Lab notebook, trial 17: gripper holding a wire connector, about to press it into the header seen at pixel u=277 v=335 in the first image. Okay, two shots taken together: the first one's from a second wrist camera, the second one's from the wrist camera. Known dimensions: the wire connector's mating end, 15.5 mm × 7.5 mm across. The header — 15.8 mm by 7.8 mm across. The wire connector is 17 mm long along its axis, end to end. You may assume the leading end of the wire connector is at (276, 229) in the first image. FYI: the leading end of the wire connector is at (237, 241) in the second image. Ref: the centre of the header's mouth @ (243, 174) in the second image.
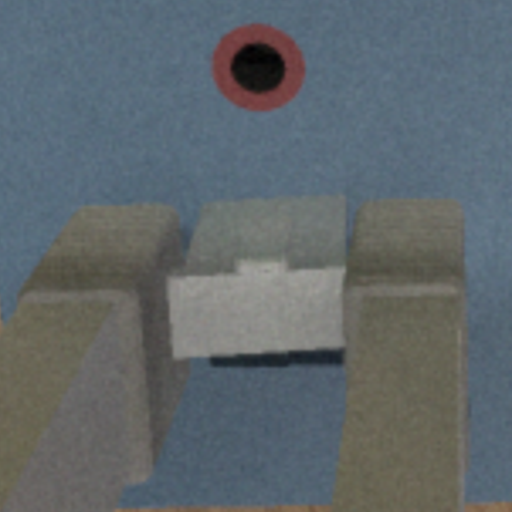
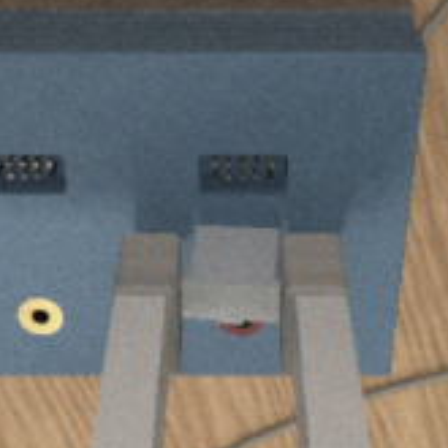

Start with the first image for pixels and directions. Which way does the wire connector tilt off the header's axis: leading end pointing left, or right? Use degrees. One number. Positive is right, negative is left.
-3
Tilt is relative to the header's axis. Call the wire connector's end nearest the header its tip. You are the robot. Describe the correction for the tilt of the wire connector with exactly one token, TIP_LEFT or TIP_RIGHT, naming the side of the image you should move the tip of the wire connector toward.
TIP_RIGHT
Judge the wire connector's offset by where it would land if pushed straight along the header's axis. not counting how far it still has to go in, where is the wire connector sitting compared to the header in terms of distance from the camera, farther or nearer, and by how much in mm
nearer, 13.4 mm
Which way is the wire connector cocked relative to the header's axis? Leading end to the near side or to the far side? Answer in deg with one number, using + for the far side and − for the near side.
+6
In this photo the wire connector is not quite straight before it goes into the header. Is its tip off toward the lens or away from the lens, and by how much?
Away from the lens, 6°
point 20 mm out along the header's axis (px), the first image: (246, 465)
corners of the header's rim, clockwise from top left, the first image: (203, 306), (347, 303), (351, 365), (209, 367)
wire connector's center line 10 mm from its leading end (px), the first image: (269, 274)
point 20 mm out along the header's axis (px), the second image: (244, 233)
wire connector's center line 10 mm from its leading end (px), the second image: (233, 275)
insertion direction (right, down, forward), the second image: [0.00, -0.53, 0.85]
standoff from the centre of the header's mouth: 1.0 mm
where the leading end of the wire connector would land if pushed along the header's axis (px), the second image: (237, 239)
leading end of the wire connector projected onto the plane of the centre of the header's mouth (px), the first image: (278, 224)
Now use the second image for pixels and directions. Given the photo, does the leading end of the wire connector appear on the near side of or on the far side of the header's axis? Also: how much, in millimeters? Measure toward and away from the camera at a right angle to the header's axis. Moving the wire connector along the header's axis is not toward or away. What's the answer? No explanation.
13.7 mm to the far side
